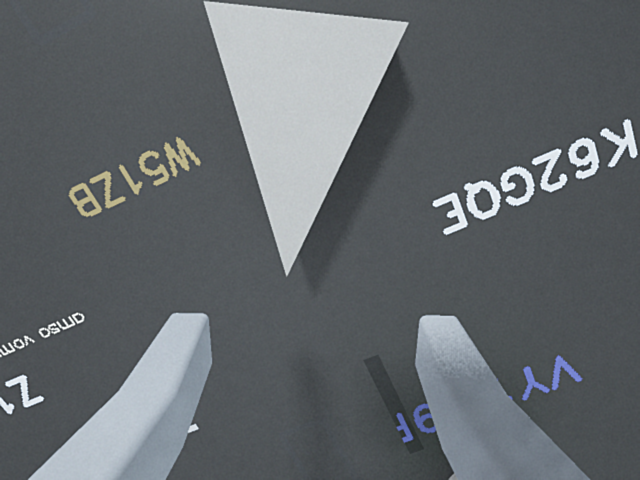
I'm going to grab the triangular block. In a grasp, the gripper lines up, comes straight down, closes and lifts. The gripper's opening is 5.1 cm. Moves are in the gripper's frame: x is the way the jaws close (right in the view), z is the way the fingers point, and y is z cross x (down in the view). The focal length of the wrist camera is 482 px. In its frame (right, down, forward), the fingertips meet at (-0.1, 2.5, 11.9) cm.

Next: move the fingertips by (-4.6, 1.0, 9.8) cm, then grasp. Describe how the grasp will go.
A finger hits the triangular block on the way in.

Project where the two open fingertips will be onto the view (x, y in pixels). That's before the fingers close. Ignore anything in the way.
(153, 237) and (268, 238)
